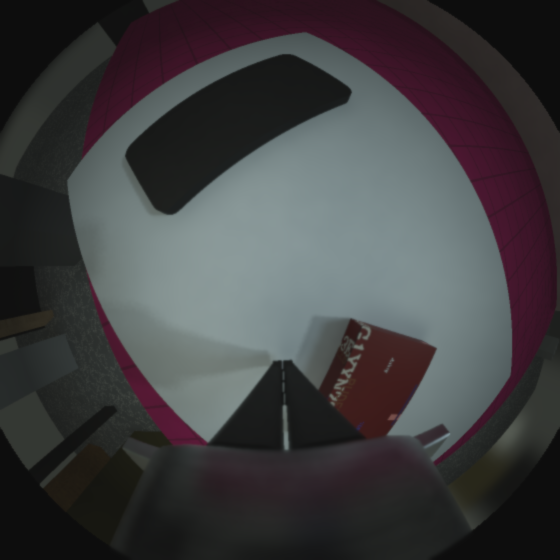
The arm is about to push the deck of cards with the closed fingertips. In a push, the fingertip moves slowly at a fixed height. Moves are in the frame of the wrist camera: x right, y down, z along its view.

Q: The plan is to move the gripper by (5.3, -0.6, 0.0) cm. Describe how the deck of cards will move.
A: It slides, and turns clockwise by about 30° (seen from above).

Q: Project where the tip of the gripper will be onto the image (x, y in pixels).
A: (376, 351)

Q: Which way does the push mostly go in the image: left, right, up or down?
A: right

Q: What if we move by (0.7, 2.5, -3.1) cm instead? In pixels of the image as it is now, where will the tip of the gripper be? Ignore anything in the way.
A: (299, 441)

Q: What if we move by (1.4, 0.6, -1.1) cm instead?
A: (310, 386)
